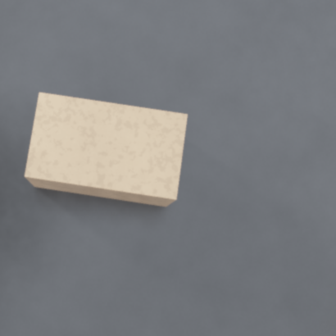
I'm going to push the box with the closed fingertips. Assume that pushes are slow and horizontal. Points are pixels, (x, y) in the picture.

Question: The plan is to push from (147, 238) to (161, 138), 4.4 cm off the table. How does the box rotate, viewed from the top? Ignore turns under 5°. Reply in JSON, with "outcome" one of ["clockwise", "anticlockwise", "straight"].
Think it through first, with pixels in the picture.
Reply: In the picture, it goes mostly up.
The center of mass is at (106, 152). Projected to the push's height, it's at (106, 147).
The push's line passes right of the center of mass.
Pushing up, right of the center of mass, turns it counterclockwise.
Answer: {"outcome": "anticlockwise"}
